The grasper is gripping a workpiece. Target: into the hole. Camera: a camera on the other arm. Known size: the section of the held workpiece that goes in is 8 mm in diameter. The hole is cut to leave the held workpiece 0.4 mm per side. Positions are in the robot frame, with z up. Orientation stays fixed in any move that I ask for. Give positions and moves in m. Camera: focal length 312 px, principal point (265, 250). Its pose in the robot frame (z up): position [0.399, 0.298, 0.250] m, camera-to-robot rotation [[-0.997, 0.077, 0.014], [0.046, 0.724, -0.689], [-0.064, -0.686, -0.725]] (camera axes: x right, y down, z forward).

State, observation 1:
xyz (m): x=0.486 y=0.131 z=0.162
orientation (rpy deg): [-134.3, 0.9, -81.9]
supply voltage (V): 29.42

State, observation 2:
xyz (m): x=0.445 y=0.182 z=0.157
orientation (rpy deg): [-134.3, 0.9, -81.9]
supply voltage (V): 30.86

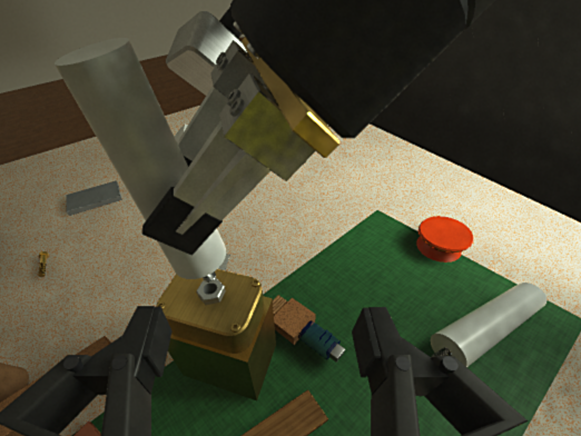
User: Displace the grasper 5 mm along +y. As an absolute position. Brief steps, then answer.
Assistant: Now at x=0.445 y=0.182 z=0.157
Move by x=0.000 y=0.005 z=0.000
x: 0.445 + 0.000 = 0.445
y: 0.182 + 0.005 = 0.187
z: 0.157 + 0.000 = 0.157
Answer: x=0.445 y=0.187 z=0.157
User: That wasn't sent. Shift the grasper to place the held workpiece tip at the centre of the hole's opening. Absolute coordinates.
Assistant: x=0.447 y=0.183 z=0.147
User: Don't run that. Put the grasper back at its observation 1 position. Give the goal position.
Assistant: x=0.486 y=0.131 z=0.162
